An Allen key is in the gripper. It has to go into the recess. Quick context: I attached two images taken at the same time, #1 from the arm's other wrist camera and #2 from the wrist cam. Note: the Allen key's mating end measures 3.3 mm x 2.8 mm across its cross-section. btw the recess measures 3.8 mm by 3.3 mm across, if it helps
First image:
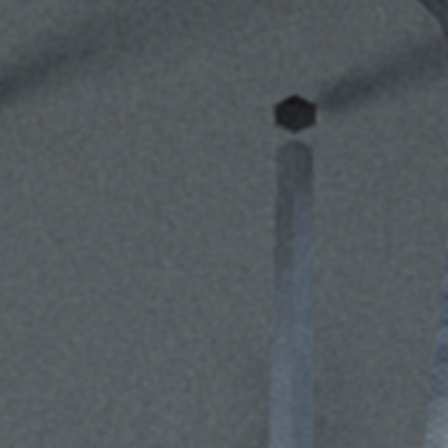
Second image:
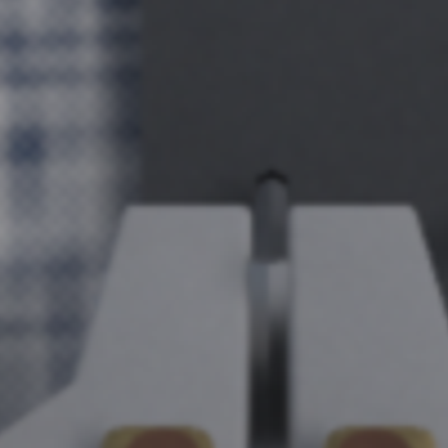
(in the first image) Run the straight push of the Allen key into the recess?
Yes. It's lined up and straight, so slide it straight in.
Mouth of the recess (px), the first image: (295, 115)
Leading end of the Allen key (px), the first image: (295, 153)
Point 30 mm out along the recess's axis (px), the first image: (290, 403)
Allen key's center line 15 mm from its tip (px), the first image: (293, 291)
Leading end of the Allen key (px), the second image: (271, 194)
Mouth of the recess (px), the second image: (271, 189)
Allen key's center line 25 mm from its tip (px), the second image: (270, 232)
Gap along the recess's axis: 4.6 mm
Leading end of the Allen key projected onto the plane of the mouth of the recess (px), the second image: (271, 188)
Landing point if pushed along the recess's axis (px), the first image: (295, 115)
